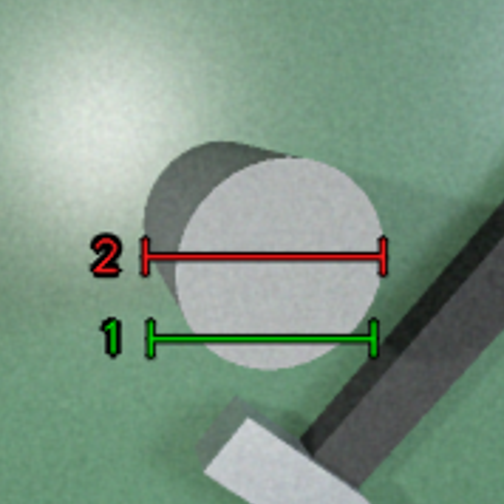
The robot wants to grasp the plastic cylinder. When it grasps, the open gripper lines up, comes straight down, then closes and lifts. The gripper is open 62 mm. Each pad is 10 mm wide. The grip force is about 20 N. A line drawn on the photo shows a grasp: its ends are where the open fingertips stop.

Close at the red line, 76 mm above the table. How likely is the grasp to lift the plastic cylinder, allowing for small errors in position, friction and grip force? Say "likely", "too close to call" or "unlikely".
likely
